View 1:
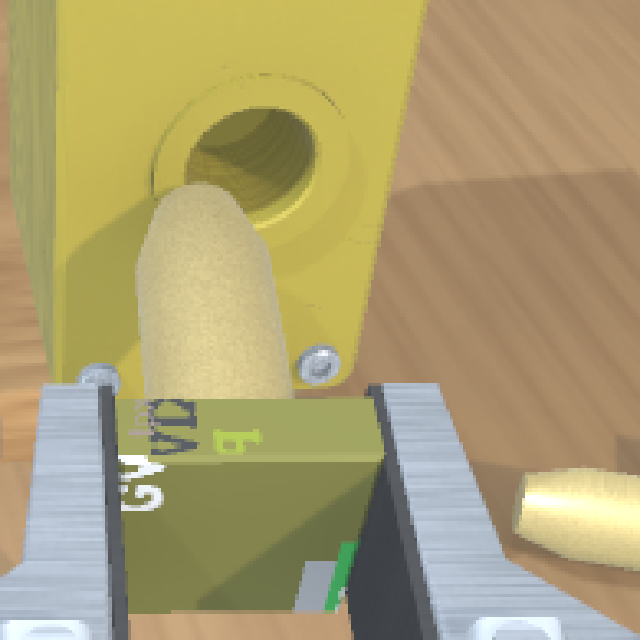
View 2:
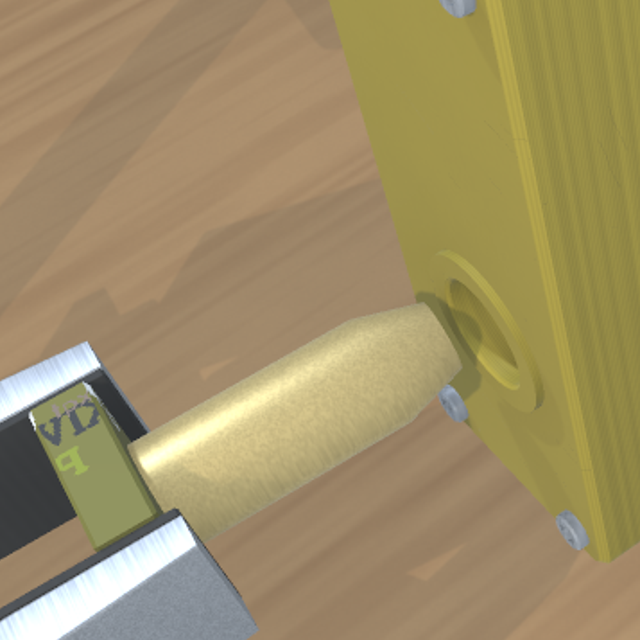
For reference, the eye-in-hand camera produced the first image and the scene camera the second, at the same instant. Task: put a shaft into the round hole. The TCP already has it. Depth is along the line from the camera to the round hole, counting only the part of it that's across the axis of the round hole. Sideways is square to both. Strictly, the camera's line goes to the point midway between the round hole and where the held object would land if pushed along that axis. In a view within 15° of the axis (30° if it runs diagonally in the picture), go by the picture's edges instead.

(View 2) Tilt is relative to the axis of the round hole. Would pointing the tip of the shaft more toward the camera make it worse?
Yes

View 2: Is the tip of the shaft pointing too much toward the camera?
Yes

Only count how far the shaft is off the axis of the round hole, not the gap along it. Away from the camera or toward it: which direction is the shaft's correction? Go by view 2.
Toward the camera.

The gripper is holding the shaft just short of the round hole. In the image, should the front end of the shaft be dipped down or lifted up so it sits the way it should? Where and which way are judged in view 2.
up

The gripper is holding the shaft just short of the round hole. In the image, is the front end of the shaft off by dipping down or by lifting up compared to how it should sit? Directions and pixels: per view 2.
down

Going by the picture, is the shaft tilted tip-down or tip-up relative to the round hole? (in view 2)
tip-down

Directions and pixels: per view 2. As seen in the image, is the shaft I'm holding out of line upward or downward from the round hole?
upward

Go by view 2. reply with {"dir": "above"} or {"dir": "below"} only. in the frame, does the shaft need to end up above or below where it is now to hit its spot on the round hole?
{"dir": "below"}
